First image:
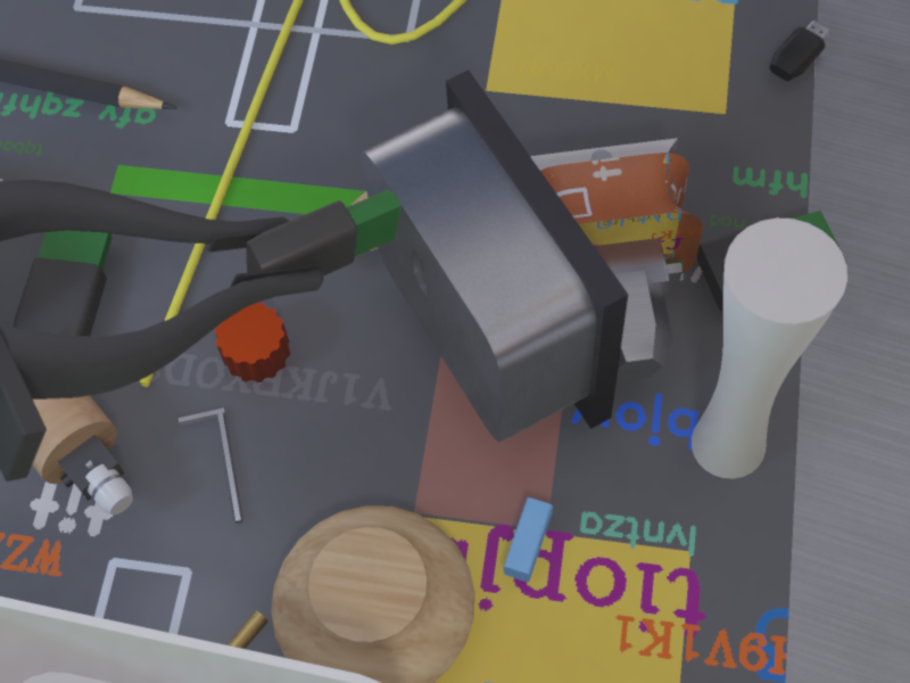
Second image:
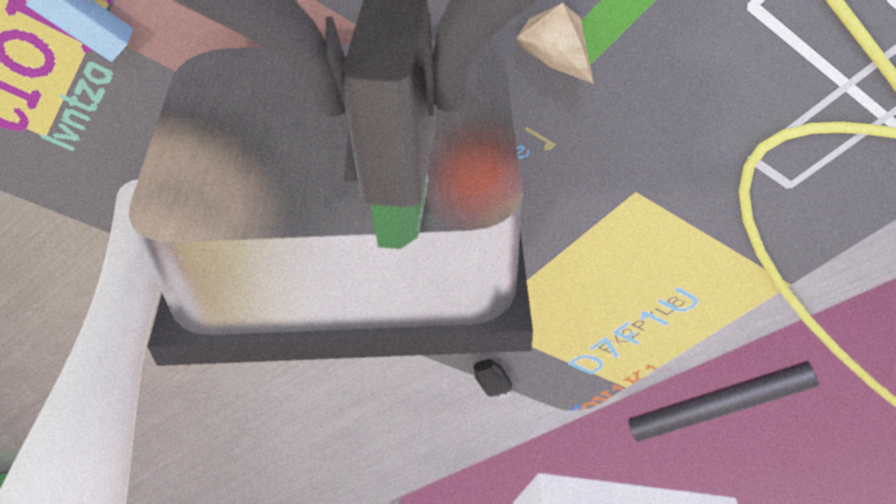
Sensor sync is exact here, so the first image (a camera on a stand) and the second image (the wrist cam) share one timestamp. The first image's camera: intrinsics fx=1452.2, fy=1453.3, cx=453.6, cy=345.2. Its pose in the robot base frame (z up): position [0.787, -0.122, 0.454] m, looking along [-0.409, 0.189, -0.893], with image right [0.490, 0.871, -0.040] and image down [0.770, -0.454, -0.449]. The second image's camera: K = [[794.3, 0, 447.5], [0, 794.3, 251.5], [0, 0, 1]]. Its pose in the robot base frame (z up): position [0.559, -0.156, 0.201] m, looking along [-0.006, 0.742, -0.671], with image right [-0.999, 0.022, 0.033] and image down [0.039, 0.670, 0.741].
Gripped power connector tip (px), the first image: (392, 211)
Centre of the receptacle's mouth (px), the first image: (419, 270)
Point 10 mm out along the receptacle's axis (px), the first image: (391, 284)
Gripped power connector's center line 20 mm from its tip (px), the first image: (333, 237)
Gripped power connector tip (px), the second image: (405, 207)
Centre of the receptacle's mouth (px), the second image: (364, 147)
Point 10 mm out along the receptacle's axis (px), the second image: (359, 113)
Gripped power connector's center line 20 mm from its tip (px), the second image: (398, 141)
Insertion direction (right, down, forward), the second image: [0.02, 0.67, 0.74]
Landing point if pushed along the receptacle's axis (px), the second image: (405, 214)
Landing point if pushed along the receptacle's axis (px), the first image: (398, 208)
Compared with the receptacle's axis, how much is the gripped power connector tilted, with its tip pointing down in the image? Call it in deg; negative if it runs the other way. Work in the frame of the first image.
3
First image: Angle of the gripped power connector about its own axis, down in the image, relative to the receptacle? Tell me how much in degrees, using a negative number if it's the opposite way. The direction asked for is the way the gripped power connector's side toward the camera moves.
9
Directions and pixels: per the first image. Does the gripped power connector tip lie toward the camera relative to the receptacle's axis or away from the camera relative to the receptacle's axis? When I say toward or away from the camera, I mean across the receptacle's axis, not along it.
Toward
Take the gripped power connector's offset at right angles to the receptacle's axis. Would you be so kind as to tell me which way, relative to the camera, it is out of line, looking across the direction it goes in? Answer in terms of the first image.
Toward the camera
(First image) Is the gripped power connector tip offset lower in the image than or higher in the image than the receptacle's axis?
Higher
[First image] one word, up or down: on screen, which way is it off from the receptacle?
up
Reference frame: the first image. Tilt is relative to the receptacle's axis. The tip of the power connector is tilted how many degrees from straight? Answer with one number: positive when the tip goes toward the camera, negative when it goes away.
-5°
